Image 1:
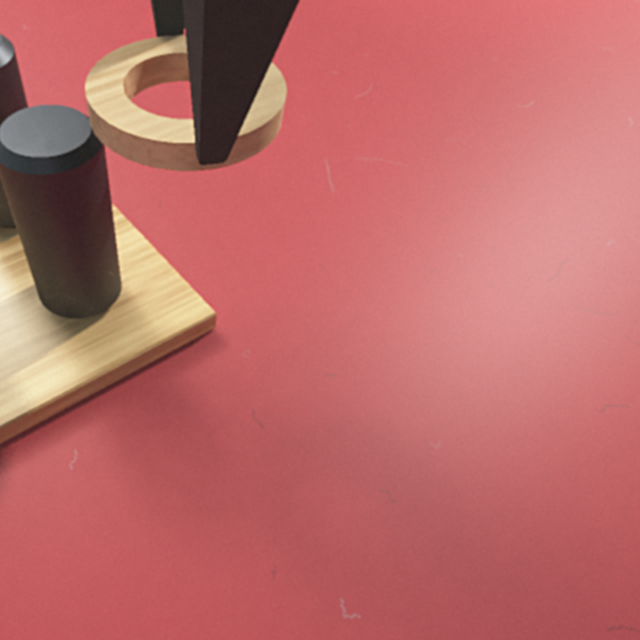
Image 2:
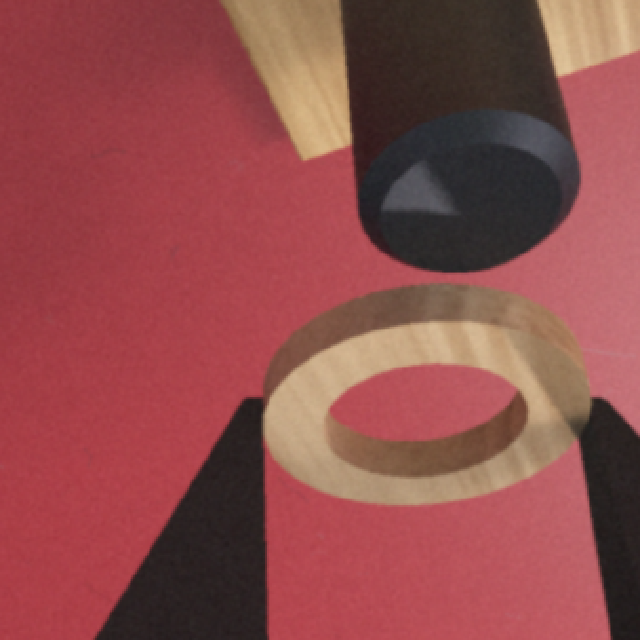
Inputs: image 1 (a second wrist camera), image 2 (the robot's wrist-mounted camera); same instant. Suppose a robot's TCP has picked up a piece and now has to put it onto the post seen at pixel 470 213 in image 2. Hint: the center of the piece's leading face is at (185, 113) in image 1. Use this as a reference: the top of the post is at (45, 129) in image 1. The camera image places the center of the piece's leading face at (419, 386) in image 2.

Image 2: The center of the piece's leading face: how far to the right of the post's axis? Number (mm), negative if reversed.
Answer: -7.3
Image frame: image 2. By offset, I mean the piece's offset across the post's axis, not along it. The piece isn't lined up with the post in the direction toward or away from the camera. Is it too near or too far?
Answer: Too far
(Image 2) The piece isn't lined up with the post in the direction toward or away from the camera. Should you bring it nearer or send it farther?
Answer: Nearer
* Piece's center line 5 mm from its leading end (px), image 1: (186, 84)
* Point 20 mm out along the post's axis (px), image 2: (499, 387)
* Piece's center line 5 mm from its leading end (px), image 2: (424, 423)
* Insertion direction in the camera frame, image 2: [0.00, -0.83, 0.56]
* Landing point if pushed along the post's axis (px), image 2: (419, 378)
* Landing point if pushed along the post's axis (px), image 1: (185, 119)
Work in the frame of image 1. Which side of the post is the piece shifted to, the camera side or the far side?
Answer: The far side, 0.6 mm.
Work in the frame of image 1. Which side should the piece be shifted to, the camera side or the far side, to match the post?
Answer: The camera side, 0.6 mm.
